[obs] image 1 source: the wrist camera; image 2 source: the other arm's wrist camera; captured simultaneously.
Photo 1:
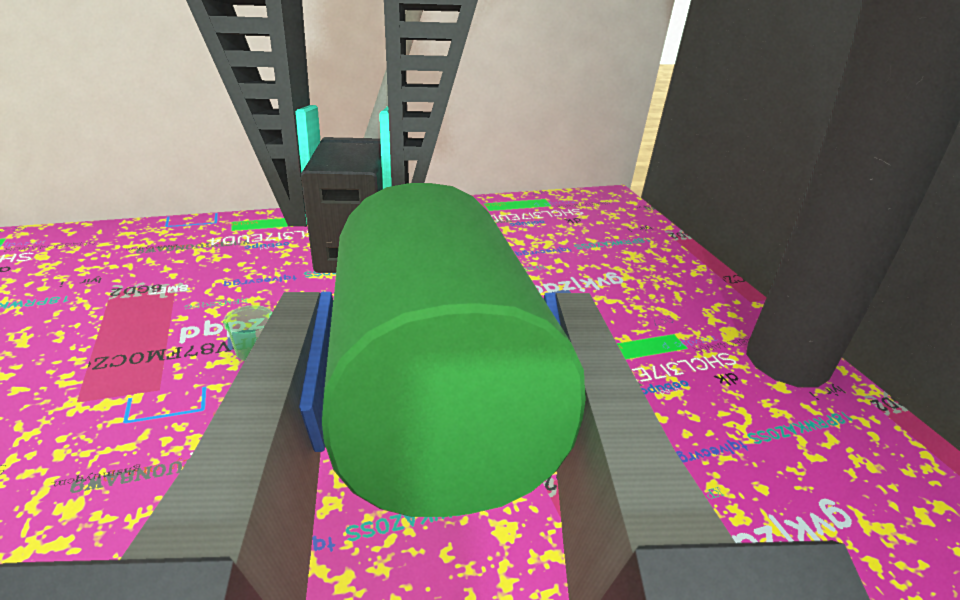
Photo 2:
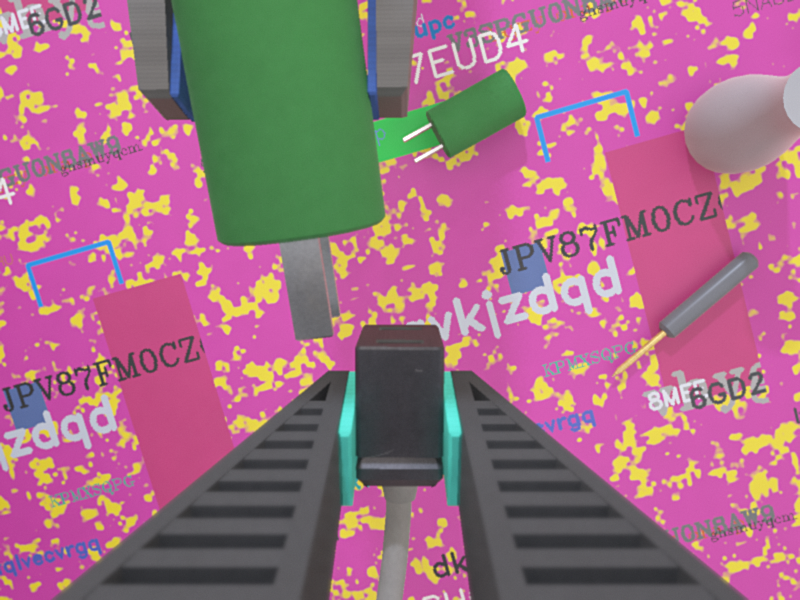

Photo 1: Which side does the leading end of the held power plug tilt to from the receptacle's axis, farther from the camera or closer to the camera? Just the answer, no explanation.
Farther
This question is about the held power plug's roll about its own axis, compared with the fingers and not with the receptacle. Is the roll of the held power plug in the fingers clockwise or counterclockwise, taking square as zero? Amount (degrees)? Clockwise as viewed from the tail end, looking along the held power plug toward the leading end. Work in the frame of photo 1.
0 degrees
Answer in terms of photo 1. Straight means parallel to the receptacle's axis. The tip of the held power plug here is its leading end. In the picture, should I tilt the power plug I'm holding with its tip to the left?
No
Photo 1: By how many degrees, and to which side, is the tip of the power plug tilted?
5° to the left
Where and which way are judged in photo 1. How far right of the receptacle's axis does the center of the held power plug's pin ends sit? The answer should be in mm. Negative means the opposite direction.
14
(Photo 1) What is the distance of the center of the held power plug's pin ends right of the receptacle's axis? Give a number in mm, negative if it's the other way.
14
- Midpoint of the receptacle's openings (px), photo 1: (343, 225)
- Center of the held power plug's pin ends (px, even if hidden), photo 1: (413, 227)
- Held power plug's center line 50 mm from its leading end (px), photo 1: (443, 357)
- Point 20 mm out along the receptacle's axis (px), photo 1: (325, 274)
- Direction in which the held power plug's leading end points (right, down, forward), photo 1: [-0.18, -0.45, 0.88]
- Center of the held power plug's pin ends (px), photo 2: (319, 327)
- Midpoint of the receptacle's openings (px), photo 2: (400, 334)
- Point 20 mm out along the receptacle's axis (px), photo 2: (400, 220)
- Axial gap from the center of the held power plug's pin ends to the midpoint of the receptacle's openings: 1 mm
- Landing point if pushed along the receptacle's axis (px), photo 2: (319, 334)
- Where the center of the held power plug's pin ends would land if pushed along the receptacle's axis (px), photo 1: (413, 225)
